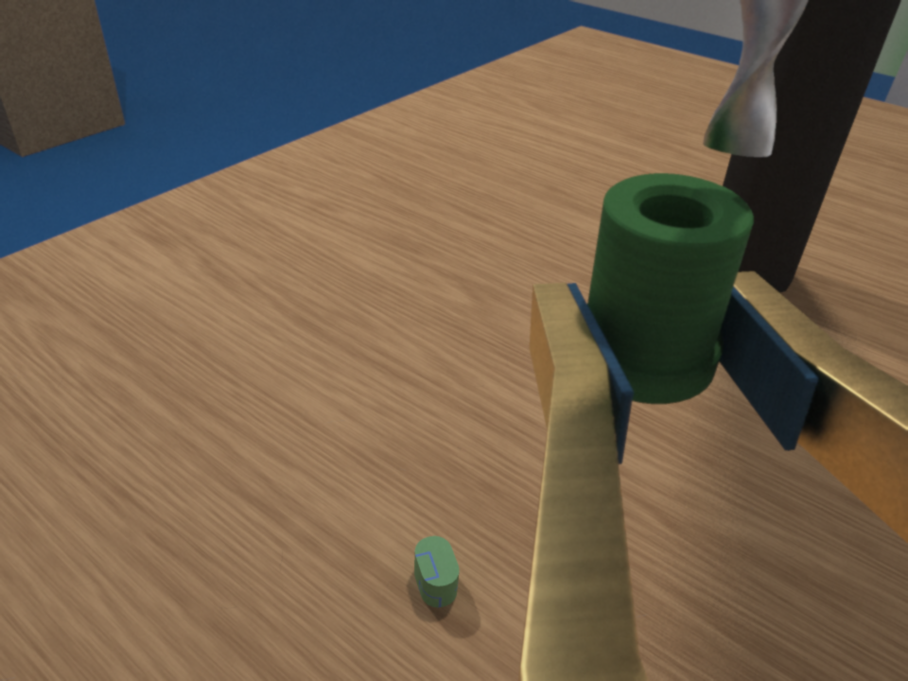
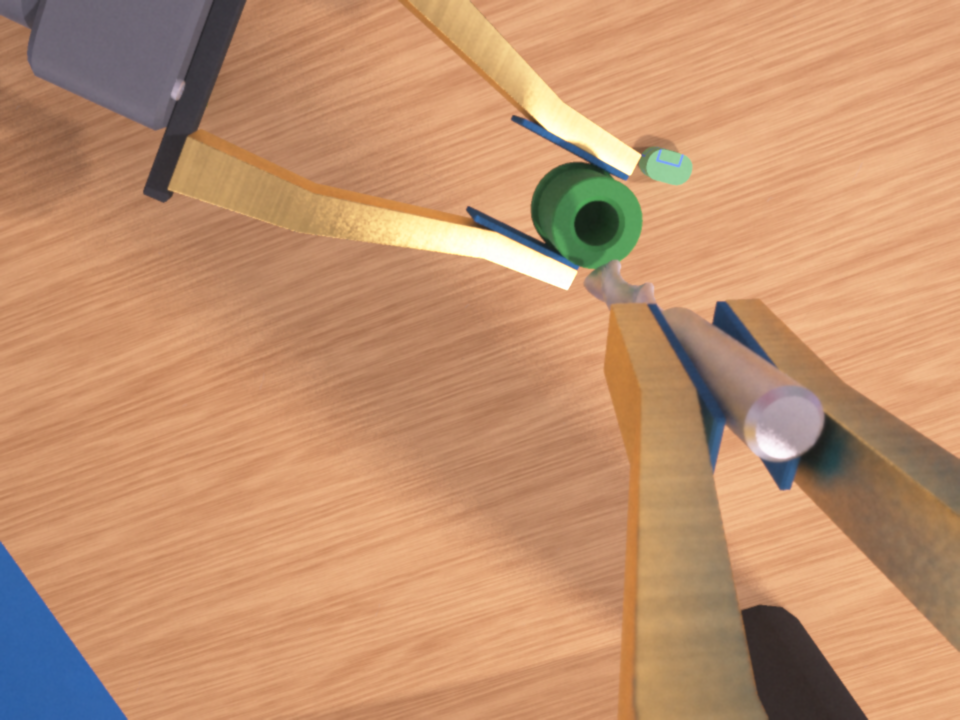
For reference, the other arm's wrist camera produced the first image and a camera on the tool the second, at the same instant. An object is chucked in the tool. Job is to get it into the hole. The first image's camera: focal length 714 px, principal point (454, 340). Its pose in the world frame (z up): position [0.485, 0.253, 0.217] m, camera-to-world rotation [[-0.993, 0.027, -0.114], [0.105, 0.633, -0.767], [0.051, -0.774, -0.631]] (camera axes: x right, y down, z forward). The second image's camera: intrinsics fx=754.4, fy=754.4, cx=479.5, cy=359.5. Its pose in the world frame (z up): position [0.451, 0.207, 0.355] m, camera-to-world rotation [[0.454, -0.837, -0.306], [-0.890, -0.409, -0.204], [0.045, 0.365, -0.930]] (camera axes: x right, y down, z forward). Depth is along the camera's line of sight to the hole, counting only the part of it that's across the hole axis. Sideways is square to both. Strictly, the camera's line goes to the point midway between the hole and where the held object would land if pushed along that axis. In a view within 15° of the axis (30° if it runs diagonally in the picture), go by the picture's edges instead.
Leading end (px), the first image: (736, 148)
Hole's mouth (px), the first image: (677, 205)
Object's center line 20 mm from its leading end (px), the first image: (767, 19)
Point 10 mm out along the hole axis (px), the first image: (691, 147)
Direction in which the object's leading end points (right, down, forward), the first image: [0.03, 0.78, 0.63]
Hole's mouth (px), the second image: (597, 224)
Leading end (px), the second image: (602, 275)
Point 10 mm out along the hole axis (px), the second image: (606, 230)
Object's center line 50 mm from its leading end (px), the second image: (665, 327)
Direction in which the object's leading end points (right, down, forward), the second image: [-0.09, -0.30, 0.95]
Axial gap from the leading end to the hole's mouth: 7 mm
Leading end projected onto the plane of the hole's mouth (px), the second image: (596, 269)
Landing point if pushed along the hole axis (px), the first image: (726, 186)
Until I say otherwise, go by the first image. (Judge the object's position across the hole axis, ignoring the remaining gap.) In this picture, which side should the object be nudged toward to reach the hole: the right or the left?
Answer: It should be nudged toward the left.
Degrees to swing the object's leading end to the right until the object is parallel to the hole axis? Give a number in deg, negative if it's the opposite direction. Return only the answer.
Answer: -2
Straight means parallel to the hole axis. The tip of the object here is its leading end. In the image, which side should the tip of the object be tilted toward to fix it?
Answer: Left
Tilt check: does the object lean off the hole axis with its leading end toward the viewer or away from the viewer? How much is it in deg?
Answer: 0 deg
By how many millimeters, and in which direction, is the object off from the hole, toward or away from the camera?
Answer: 10 mm away from the camera
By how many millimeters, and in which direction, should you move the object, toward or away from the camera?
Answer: 10 mm toward the camera
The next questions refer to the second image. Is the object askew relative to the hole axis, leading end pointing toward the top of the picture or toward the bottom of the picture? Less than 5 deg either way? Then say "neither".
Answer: neither
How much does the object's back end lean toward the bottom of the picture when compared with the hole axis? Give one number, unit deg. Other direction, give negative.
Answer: -1
